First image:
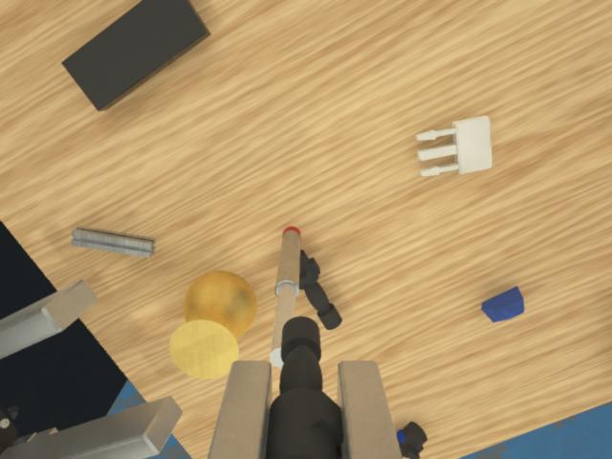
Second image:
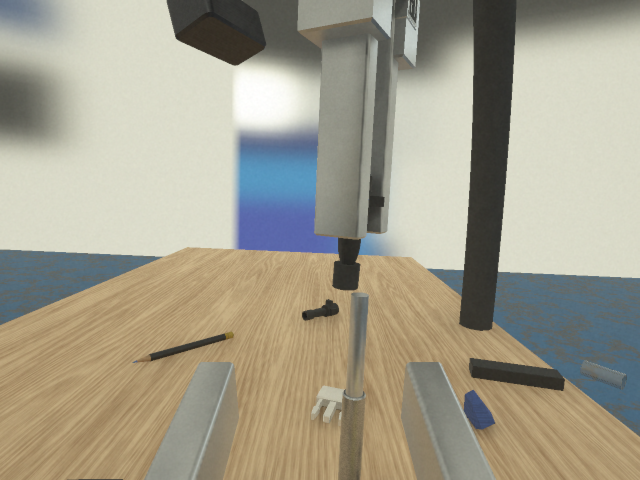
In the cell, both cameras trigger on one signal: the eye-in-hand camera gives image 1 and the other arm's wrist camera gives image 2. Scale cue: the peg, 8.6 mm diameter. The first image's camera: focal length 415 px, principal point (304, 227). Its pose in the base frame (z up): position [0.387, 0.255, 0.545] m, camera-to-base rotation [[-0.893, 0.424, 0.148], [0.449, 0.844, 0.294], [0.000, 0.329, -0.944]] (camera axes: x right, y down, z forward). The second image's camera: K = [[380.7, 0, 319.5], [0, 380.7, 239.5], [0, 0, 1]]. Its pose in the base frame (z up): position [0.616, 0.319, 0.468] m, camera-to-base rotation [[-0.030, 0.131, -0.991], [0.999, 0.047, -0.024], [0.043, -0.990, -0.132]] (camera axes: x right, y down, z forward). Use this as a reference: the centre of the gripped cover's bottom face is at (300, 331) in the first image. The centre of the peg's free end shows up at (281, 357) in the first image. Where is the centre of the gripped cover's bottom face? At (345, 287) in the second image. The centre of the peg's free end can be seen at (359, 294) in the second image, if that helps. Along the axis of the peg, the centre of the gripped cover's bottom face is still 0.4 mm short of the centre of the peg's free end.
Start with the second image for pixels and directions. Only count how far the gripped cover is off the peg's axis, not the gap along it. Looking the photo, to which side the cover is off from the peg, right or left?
Left

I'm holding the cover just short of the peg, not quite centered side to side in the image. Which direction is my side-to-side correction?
Rightward.

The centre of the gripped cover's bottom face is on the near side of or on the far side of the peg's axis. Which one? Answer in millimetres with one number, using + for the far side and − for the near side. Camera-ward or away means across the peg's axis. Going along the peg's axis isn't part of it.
11.0
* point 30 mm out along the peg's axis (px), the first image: (275, 421)
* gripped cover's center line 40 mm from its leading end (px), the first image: (301, 422)
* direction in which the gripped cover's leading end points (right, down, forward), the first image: [-0.01, -0.36, 0.93]
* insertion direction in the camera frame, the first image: [0.00, -0.33, 0.94]
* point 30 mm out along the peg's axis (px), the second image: (363, 232)
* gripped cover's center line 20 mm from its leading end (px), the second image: (348, 248)
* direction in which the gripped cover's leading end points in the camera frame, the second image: [-0.08, 0.99, 0.14]
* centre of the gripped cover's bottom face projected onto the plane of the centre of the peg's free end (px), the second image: (345, 287)
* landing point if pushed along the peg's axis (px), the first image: (301, 331)

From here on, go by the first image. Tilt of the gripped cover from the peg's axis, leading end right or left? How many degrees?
left, 1°
